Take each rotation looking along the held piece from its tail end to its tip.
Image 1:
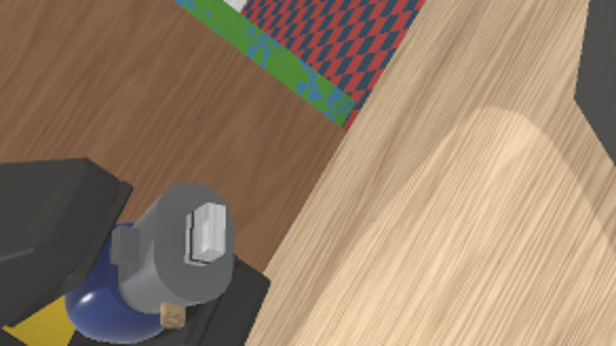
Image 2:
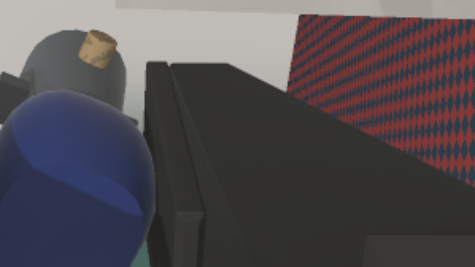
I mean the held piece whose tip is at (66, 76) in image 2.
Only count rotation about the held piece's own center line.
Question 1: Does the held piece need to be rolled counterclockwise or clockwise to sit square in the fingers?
counterclockwise
